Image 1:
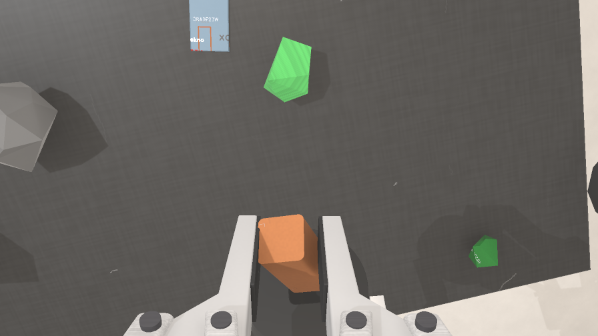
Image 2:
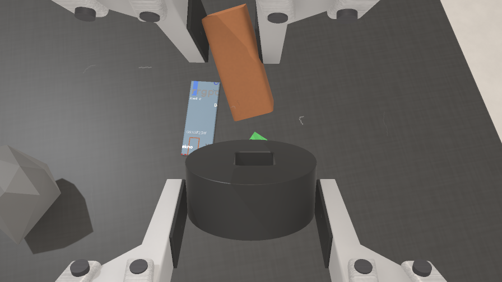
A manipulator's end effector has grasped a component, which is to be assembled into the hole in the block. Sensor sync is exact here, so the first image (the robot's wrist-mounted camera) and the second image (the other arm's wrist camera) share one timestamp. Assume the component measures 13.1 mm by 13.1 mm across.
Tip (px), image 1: (310, 271)
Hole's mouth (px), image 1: (308, 283)
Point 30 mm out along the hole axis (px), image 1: (310, 249)
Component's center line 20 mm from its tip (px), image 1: (293, 252)
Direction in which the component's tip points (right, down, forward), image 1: [0.26, 0.45, 0.85]
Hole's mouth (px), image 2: (254, 158)
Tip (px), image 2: (254, 110)
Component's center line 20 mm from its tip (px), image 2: (236, 51)
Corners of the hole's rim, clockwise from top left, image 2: (235, 151), (273, 151), (275, 165), (233, 165)
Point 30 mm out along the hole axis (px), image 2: (254, 71)
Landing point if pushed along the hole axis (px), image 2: (254, 160)
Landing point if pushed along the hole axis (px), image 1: (308, 290)
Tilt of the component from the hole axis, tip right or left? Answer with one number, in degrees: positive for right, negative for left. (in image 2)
16
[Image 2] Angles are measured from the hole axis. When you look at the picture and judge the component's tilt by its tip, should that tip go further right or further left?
The tip should go further left.
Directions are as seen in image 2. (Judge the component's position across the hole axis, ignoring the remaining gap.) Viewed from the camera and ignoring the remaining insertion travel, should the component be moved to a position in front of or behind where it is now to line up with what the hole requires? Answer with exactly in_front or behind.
behind
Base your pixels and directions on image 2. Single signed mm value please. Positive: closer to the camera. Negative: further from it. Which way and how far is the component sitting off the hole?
2.3
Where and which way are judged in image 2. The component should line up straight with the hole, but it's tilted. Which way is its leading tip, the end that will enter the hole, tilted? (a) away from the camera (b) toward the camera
a
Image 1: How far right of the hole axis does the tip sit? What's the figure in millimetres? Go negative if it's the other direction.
0.3
